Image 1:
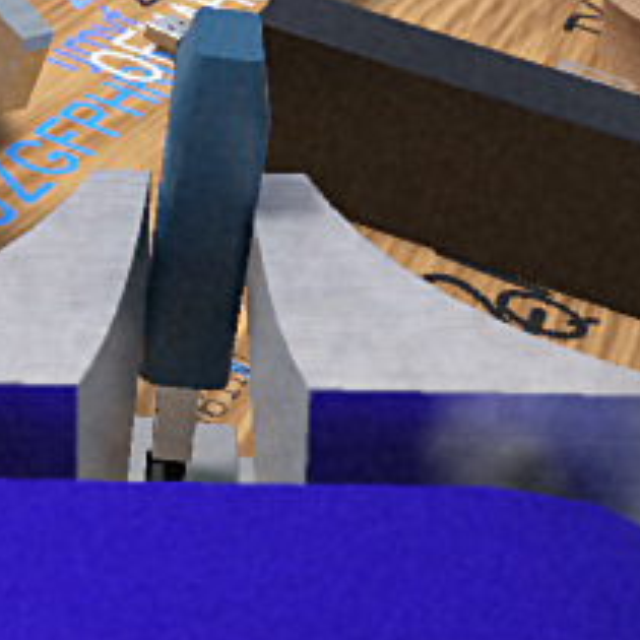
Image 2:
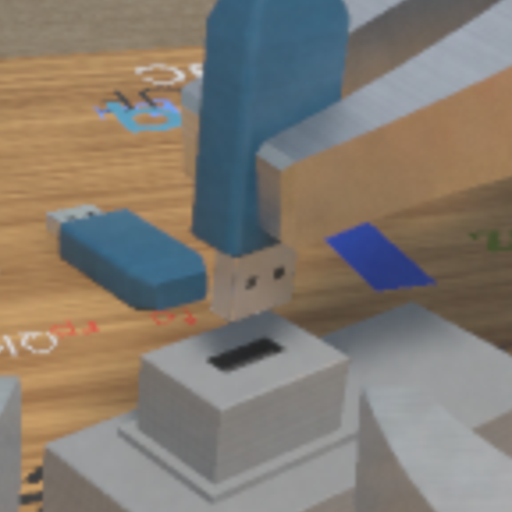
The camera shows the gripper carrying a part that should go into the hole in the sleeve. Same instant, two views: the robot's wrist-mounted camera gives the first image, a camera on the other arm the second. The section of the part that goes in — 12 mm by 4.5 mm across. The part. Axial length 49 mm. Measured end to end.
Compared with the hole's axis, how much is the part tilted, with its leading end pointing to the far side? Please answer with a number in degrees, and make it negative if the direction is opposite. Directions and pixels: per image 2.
0.0
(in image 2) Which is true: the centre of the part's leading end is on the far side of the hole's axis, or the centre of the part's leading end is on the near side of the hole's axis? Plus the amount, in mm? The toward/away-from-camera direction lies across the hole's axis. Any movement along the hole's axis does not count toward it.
0.1 mm to the near side
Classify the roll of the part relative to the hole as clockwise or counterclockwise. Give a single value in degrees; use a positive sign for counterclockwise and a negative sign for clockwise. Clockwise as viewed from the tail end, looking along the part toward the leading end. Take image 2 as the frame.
0.0
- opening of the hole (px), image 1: (164, 484)
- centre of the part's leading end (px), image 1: (172, 427)
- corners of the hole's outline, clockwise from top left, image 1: (146, 449), (185, 453), (183, 522), (142, 518)
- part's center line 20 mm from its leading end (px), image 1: (193, 279)
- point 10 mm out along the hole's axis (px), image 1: (174, 415)
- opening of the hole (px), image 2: (246, 354)
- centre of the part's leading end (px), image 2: (251, 306)
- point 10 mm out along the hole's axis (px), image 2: (252, 295)
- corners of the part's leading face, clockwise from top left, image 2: (209, 311), (271, 289), (292, 301), (230, 324)
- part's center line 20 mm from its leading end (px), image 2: (263, 180)
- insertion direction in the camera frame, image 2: [-0.09, 0.88, 0.47]
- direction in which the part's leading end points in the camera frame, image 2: [-0.09, 0.88, 0.47]
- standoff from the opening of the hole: 8.2 mm
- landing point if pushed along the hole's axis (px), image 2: (246, 355)
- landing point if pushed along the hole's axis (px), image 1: (164, 484)
